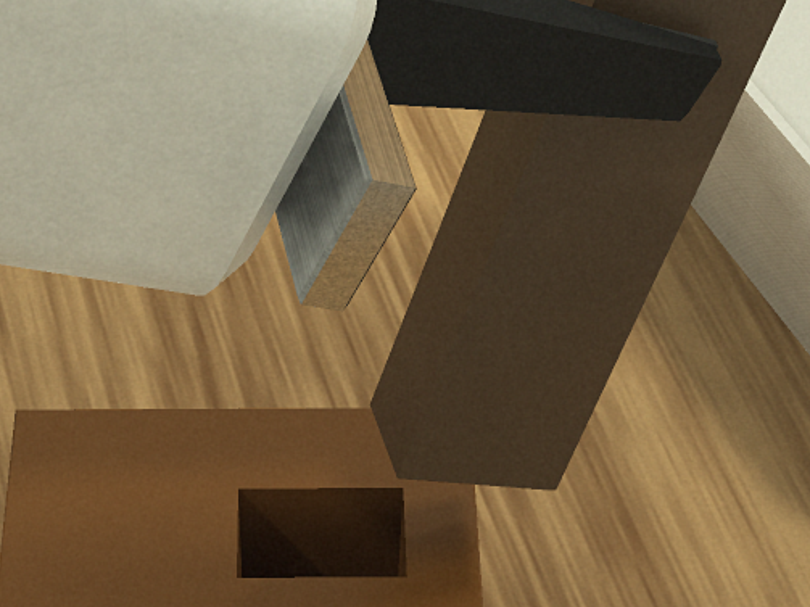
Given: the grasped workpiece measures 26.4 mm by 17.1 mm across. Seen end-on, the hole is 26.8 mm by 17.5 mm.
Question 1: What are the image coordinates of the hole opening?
(321, 532)
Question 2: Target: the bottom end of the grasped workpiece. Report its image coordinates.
(461, 450)
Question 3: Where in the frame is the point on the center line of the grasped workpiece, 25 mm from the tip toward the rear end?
(516, 322)
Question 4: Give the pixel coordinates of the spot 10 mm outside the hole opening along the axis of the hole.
(321, 494)
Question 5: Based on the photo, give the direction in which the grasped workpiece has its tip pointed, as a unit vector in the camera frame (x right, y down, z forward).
[-0.30, 0.77, 0.56]
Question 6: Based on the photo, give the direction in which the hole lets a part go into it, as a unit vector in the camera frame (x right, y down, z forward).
[-0.02, 0.64, 0.77]
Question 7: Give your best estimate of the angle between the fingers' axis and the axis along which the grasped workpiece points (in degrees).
85
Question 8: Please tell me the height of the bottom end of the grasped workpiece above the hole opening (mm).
19.2
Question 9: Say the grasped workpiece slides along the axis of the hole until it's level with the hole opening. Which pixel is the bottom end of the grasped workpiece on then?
(454, 523)
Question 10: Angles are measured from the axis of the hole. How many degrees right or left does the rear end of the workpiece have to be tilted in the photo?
16° left.
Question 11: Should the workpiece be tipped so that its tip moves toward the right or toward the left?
Its tip should move toward the right.
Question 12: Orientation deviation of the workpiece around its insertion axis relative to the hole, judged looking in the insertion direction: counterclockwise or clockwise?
counterclockwise
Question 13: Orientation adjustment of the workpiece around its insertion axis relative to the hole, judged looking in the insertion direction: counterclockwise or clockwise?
clockwise
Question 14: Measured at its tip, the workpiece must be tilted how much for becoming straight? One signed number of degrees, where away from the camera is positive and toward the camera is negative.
+15°
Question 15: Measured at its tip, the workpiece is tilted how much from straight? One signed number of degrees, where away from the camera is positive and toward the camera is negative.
-15°
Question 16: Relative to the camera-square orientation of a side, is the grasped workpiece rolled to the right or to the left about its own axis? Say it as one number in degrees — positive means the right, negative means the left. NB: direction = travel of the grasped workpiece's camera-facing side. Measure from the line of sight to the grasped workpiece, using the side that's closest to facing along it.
30
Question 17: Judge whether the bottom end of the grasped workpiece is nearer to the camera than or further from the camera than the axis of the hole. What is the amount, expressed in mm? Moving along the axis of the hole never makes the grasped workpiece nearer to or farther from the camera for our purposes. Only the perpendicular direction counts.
2.9 mm further
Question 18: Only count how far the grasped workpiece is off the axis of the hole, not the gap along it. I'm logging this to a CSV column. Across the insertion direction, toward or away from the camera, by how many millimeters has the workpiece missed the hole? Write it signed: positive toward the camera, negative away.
-2.9
